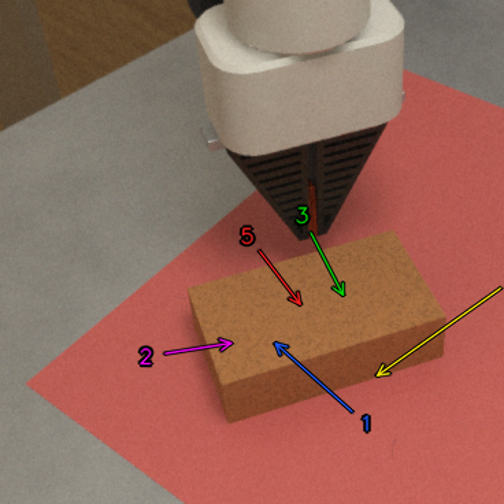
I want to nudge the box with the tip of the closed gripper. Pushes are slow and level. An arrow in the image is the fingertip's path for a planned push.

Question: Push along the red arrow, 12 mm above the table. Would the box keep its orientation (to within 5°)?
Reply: Yes
